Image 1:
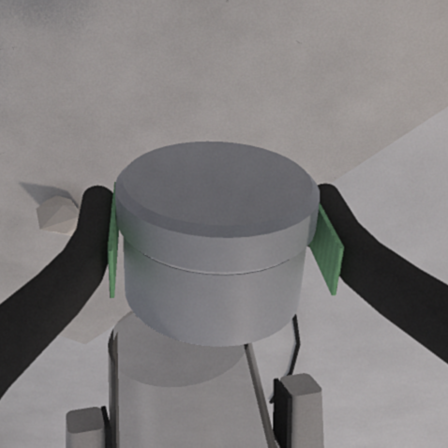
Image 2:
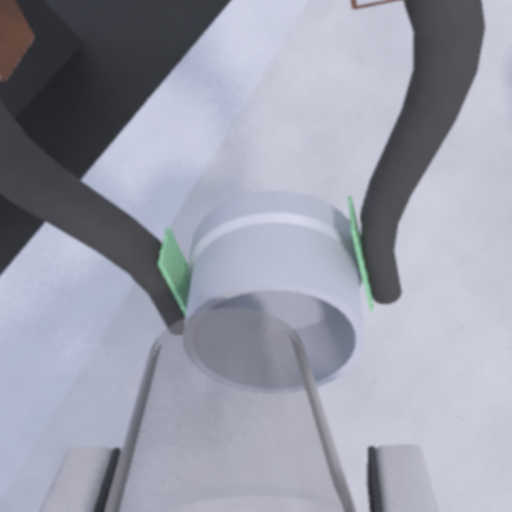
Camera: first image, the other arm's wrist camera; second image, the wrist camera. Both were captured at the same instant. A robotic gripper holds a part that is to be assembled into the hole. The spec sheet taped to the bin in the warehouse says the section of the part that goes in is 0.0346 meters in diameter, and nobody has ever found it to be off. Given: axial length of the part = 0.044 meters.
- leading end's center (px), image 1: (178, 336)
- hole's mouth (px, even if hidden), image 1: (211, 286)
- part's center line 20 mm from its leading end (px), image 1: (185, 399)
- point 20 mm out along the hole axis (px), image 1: (208, 348)
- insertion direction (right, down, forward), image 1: [0.00, -0.91, -0.42]
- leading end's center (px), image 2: (227, 363)
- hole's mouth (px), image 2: (274, 343)
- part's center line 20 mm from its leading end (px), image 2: (228, 449)
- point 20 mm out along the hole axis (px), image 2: (272, 424)
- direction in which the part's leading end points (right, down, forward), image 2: [-0.12, -0.53, 0.84]
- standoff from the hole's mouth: 9.0 mm
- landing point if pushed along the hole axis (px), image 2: (230, 328)
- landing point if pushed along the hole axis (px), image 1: (178, 306)
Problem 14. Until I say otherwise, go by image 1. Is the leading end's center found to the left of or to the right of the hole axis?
left
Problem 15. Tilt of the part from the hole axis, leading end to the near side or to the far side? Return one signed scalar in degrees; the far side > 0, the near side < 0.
3
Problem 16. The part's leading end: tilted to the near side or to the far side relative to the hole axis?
far side
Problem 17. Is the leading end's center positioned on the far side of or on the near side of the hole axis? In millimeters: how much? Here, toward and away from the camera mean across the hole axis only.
near side, 8.7 mm
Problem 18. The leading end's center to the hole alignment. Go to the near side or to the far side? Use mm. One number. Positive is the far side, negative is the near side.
8.7
